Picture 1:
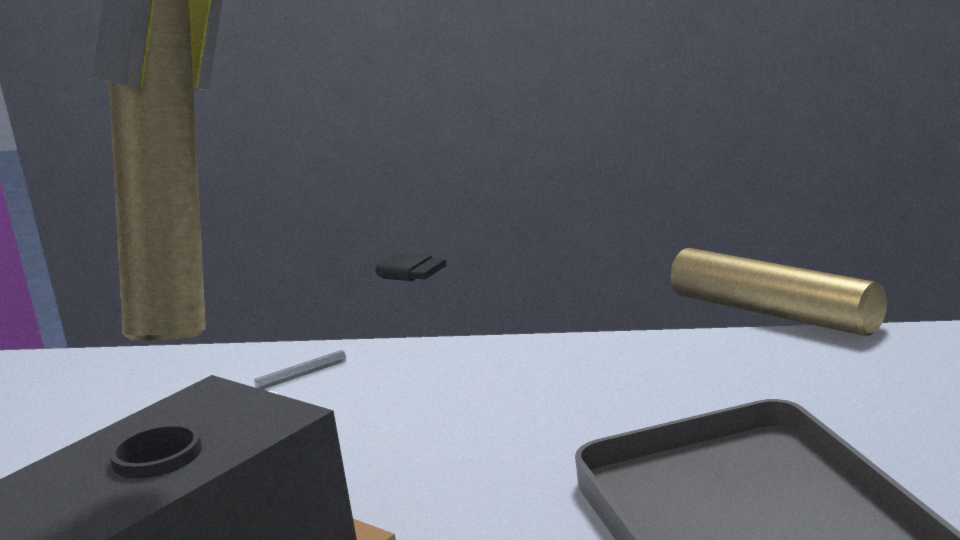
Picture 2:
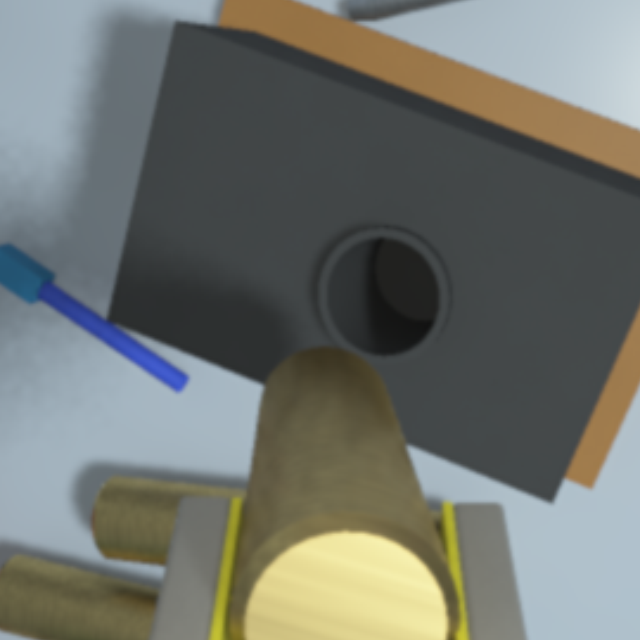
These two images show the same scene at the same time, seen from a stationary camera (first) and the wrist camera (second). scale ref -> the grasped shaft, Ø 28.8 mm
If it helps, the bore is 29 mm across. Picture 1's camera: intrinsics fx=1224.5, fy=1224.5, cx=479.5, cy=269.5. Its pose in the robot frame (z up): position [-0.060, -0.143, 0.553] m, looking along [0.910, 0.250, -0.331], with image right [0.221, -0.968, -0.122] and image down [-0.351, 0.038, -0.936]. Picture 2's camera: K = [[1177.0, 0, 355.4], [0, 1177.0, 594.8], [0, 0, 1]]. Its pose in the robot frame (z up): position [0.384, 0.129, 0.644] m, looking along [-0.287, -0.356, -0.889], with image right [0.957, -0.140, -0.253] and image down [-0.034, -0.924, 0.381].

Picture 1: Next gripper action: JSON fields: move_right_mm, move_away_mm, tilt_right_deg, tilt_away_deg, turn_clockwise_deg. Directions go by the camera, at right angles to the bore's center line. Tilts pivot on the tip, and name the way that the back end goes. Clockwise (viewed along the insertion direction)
{"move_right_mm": -12.0, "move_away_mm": 12.8, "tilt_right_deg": -10, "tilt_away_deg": -15, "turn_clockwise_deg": 0}
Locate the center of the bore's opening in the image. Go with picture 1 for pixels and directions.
x=154, y=444
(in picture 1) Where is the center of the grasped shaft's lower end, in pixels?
x=164, y=336
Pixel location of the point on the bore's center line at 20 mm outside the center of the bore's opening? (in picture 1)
x=143, y=396
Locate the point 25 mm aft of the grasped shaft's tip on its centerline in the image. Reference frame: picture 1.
x=161, y=266
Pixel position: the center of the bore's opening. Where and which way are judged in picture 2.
x=382, y=297
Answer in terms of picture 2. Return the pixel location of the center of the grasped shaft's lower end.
x=324, y=410
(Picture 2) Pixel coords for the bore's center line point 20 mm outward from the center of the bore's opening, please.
x=362, y=311
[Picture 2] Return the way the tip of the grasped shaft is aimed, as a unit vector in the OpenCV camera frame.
[-0.05, -0.36, 0.93]
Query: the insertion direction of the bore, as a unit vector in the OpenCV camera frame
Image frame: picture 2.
[0.25, -0.38, 0.89]
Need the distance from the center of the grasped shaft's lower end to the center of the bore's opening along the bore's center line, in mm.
45.7
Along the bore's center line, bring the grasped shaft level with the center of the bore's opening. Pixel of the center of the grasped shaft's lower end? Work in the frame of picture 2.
x=374, y=367
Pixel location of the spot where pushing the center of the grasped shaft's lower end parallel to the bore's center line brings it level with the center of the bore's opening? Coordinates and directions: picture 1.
x=190, y=450
